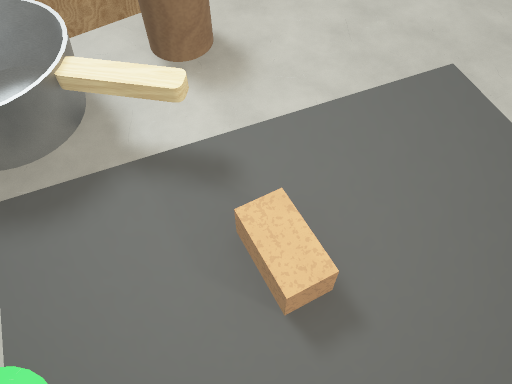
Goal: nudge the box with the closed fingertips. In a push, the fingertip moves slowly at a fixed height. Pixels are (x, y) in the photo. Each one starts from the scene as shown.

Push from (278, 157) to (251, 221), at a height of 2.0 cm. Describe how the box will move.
It slides, and turns counterclockwise by about 20° (seen from above).

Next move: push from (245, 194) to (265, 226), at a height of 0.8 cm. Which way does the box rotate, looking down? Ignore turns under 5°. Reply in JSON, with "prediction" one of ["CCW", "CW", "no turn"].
{"prediction": "no turn"}

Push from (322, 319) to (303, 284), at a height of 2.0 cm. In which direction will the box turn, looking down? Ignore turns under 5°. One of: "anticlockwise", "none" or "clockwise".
none

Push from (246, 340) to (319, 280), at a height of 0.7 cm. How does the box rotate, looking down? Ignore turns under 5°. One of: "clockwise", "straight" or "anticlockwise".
anticlockwise

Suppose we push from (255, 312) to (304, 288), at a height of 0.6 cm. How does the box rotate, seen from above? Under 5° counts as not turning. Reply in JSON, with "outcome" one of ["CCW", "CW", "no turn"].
{"outcome": "CCW"}

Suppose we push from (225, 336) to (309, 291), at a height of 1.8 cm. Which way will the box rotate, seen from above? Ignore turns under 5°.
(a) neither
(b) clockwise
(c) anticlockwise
c

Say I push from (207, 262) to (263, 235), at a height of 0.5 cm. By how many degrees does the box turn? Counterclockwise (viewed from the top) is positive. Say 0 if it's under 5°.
-30

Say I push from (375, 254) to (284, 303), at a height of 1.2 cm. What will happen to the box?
It slides, and turns clockwise by about 45° (seen from above).

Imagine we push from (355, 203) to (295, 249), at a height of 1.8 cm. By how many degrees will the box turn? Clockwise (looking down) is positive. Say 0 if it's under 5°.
12

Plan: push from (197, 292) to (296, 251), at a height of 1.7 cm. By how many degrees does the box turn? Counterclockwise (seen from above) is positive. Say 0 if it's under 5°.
34
